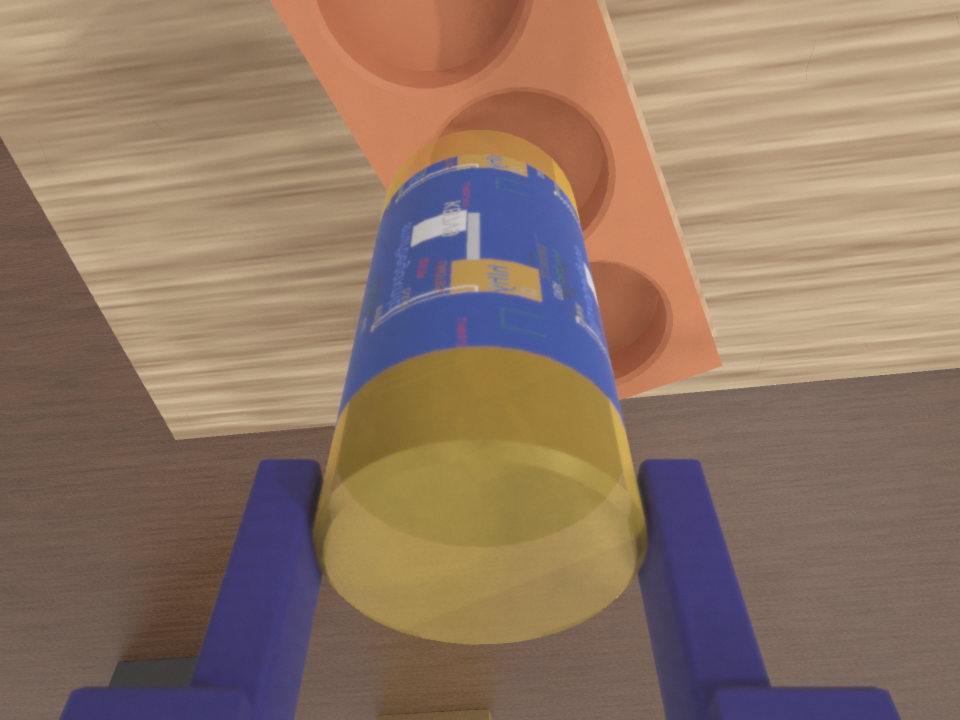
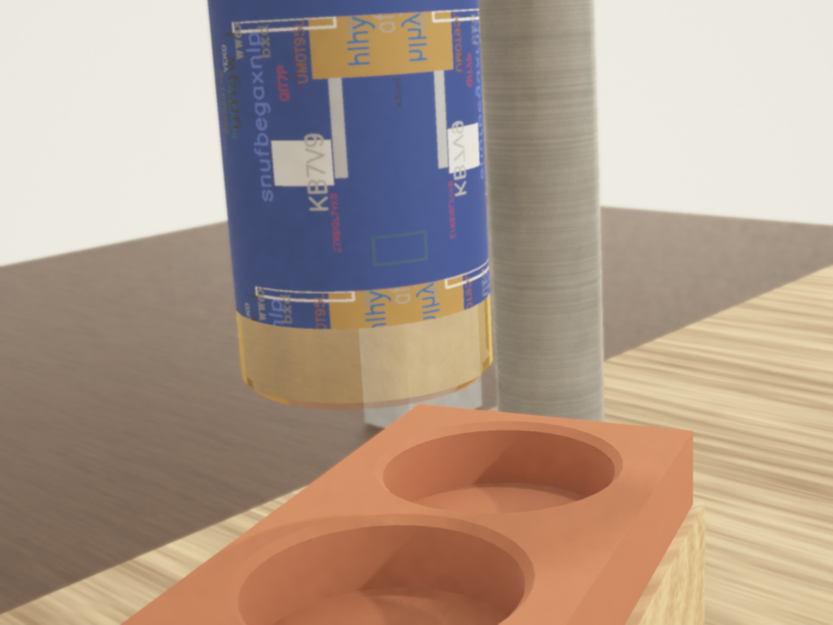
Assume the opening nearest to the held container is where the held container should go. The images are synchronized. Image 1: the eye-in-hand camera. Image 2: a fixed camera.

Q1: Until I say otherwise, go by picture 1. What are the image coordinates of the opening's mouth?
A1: x=518, y=185
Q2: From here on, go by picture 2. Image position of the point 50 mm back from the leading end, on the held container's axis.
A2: x=352, y=138
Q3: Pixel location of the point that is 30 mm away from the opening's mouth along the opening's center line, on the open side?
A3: x=372, y=442
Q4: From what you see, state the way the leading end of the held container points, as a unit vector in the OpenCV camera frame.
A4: [0.05, 0.97, 0.24]
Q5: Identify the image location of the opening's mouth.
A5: x=381, y=576
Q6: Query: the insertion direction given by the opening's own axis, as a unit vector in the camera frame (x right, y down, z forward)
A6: [0.05, 0.97, 0.24]
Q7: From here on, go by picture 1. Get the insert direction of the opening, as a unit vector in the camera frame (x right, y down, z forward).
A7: [0.00, -0.64, 0.77]
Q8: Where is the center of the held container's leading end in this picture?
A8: x=479, y=220
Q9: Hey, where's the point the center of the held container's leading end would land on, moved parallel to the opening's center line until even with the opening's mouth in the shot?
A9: x=479, y=158
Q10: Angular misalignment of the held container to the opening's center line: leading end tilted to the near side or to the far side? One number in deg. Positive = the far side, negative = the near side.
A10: 0.0
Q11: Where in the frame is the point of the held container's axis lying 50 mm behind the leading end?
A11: x=479, y=328
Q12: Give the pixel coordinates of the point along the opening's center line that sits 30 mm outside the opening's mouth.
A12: x=522, y=230
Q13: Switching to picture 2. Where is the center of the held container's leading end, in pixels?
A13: x=368, y=372
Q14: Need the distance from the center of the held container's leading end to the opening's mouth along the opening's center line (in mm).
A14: 40.3 mm
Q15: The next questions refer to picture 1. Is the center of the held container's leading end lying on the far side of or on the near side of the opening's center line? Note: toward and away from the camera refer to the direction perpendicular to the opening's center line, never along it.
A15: near side
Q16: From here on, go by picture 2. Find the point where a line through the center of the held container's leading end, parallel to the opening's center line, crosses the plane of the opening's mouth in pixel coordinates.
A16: x=379, y=544
